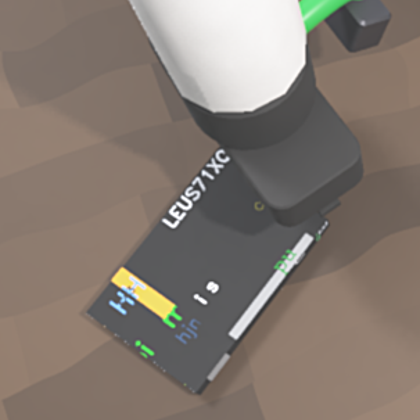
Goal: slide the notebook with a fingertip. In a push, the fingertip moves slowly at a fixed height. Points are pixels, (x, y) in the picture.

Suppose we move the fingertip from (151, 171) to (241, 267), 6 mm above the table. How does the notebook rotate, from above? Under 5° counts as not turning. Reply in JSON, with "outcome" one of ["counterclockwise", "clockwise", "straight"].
{"outcome": "clockwise"}
